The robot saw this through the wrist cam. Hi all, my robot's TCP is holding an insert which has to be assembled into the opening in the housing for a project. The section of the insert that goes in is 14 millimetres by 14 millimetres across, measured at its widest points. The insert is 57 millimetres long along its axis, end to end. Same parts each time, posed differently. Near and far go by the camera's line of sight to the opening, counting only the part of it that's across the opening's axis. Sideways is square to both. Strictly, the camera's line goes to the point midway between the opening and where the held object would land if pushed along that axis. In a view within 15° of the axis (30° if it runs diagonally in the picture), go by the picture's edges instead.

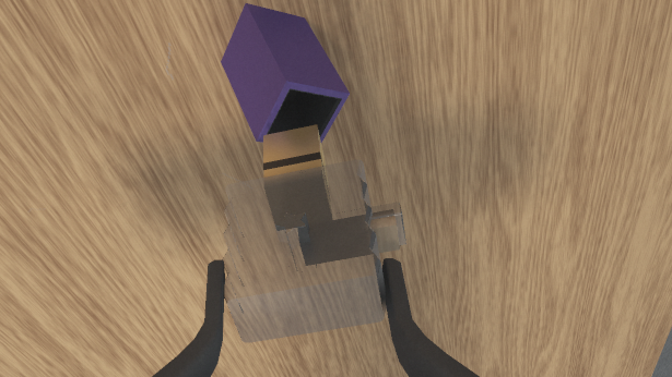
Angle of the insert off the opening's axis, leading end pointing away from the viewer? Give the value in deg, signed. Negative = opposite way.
13

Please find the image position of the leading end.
(295, 150)

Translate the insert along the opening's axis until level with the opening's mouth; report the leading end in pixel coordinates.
(284, 128)

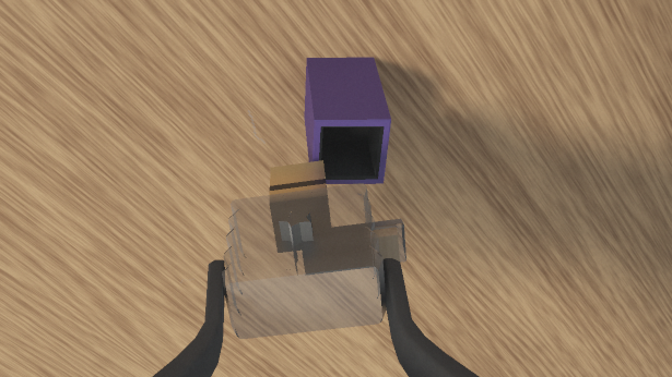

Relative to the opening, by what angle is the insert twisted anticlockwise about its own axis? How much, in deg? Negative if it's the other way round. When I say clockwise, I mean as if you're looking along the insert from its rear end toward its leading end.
9

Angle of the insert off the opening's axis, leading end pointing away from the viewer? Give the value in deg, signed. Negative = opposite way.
10

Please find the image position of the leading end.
(300, 186)

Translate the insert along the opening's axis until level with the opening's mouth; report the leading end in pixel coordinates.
(299, 181)

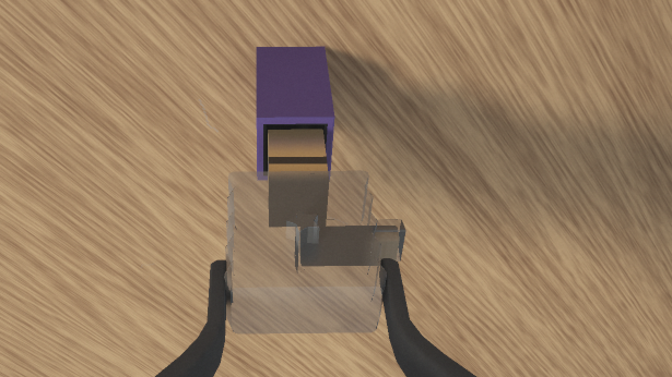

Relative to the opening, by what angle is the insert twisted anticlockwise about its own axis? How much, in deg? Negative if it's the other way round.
0

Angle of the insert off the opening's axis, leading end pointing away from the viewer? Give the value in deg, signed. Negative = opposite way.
0

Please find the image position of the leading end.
(294, 150)

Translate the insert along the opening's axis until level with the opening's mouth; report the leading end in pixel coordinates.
(294, 150)

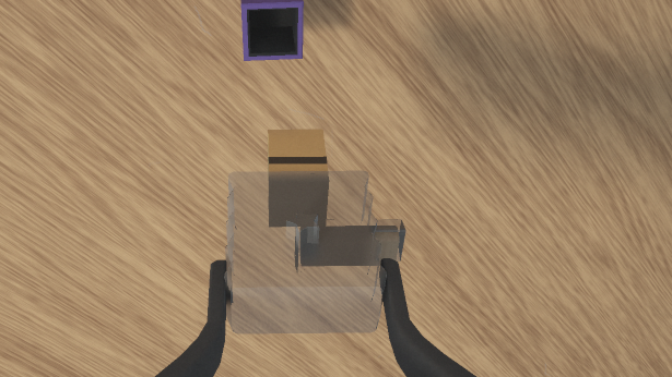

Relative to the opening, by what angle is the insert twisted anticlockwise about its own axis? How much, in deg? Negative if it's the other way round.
-1

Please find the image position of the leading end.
(294, 150)

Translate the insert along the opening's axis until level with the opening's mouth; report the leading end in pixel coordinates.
(281, 31)

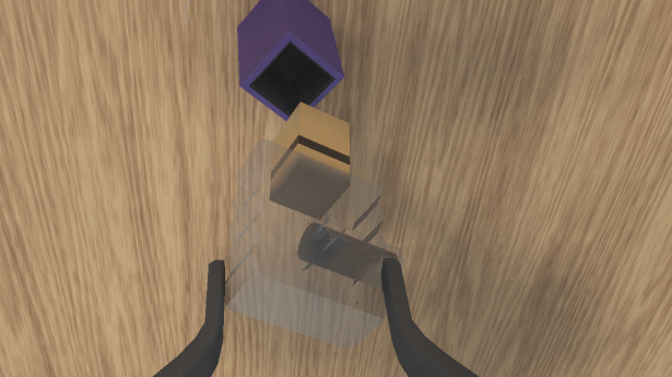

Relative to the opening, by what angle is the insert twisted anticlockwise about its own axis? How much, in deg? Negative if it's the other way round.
14

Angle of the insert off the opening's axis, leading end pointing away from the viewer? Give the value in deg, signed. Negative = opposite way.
-9

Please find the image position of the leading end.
(311, 130)

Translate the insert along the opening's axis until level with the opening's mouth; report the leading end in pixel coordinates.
(306, 100)

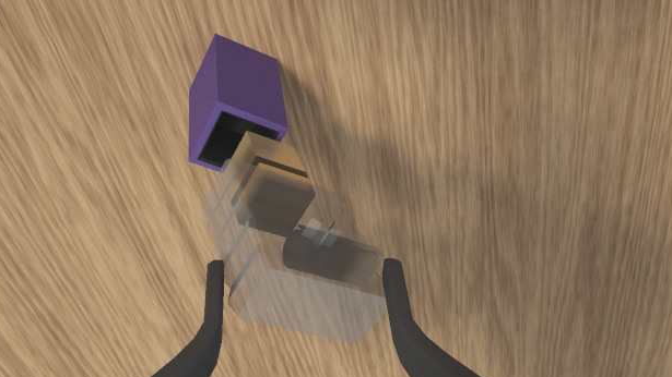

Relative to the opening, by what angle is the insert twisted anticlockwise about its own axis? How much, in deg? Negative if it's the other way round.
-2

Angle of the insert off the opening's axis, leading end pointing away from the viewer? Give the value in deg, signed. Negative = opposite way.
1

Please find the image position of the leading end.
(257, 159)

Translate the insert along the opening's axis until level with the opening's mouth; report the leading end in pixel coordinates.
(256, 153)

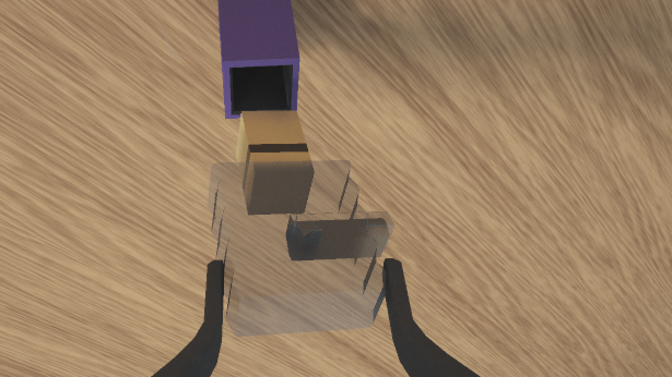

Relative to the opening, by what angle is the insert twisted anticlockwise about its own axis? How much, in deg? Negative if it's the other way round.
-7

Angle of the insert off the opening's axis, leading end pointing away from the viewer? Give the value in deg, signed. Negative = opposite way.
2

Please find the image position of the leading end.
(265, 131)

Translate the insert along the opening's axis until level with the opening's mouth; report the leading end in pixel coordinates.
(260, 91)

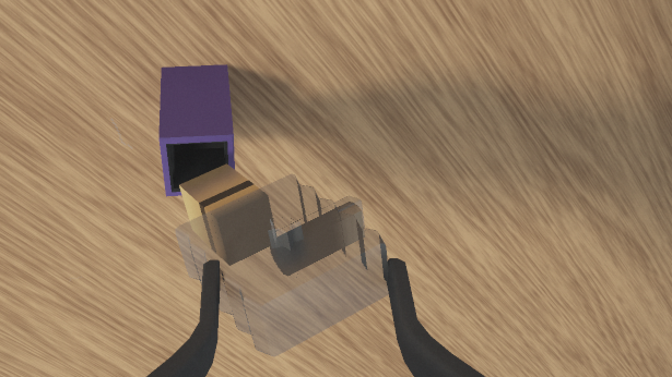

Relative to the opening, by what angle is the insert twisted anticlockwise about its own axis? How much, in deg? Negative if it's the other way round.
8

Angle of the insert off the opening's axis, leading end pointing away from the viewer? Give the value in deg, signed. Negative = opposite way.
14

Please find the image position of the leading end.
(208, 196)

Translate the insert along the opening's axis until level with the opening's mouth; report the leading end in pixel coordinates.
(207, 167)
